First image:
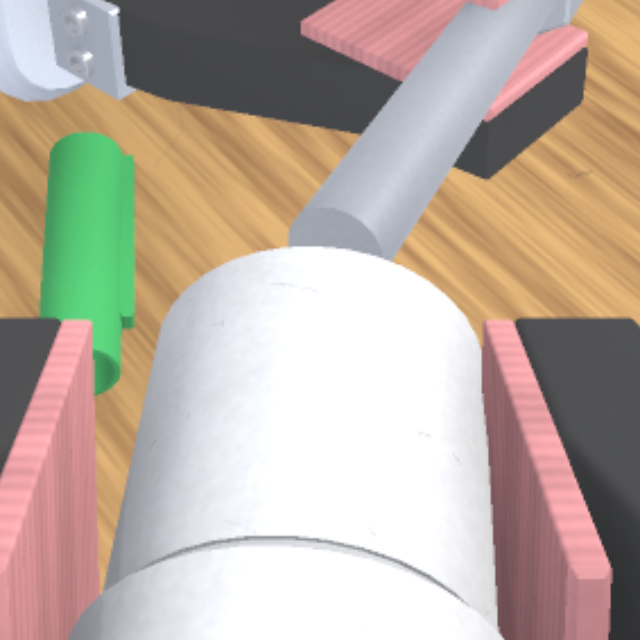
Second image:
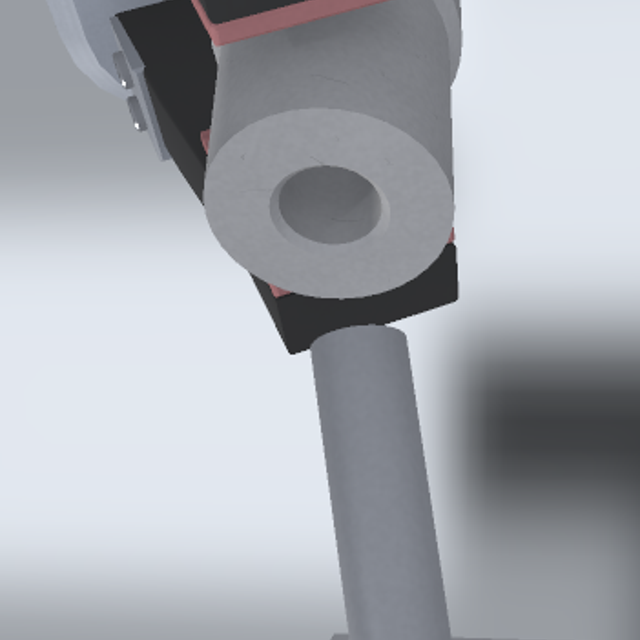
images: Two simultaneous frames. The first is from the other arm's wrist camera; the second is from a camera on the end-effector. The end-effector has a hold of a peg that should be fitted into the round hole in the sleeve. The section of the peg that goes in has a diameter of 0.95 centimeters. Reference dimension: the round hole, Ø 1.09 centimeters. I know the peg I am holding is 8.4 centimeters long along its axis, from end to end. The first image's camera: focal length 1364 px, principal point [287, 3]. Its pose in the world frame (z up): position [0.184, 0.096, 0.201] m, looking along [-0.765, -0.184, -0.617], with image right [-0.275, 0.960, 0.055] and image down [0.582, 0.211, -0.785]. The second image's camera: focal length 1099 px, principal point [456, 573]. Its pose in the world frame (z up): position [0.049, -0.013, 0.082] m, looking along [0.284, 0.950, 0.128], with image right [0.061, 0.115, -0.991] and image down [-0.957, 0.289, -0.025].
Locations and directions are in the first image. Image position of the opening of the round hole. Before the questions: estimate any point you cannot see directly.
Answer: [318, 370]
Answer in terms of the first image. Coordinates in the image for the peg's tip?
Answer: [335, 252]
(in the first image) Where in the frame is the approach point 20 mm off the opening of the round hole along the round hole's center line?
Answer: [331, 206]
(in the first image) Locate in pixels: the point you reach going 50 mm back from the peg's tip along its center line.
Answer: [490, 34]
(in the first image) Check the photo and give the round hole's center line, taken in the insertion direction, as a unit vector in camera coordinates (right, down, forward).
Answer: [-0.08, 0.53, -0.85]
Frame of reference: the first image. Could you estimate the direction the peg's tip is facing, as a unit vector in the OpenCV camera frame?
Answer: [-0.41, 0.38, -0.83]
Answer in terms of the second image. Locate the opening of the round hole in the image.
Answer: [330, 212]
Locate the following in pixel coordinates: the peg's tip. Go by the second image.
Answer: [358, 344]
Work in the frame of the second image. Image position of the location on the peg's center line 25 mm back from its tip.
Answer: [394, 593]
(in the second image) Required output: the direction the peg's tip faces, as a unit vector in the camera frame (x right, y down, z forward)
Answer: [-0.15, -0.98, 0.15]
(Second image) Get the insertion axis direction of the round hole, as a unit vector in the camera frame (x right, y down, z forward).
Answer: [-0.02, -0.88, 0.47]
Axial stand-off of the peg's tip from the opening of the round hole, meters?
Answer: 0.0174 m
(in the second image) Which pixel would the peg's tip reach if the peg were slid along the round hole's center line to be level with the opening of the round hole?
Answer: [361, 214]
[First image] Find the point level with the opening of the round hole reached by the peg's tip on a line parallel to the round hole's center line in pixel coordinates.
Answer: [324, 399]
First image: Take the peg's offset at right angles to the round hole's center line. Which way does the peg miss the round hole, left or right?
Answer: right
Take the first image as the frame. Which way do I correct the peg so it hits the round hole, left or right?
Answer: left
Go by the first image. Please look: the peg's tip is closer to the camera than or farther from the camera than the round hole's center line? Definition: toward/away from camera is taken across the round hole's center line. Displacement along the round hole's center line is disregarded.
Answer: Farther
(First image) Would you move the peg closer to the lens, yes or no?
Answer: Yes
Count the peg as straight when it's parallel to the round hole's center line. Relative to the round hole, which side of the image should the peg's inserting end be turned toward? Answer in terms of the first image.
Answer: Right
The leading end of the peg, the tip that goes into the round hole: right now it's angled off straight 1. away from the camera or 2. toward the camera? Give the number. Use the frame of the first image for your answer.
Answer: 2
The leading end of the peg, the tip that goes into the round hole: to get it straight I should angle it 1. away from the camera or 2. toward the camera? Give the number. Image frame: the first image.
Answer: 1
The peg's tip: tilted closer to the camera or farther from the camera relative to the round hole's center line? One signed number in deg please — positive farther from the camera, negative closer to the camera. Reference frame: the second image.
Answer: -19
